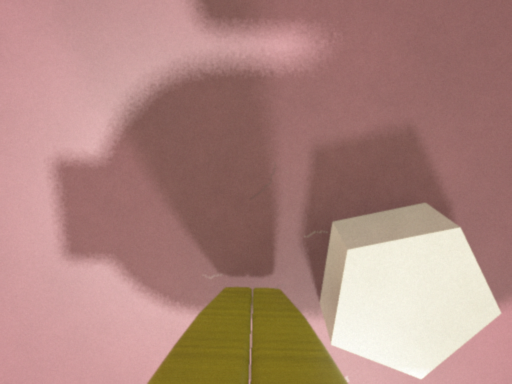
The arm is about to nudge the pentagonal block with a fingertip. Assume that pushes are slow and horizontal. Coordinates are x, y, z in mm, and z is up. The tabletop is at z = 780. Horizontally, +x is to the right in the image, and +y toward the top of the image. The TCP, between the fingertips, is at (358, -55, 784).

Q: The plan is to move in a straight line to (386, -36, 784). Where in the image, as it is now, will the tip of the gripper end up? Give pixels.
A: (368, 226)

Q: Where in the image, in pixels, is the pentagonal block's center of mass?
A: (398, 285)

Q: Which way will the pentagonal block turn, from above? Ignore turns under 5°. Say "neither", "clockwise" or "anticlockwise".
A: clockwise
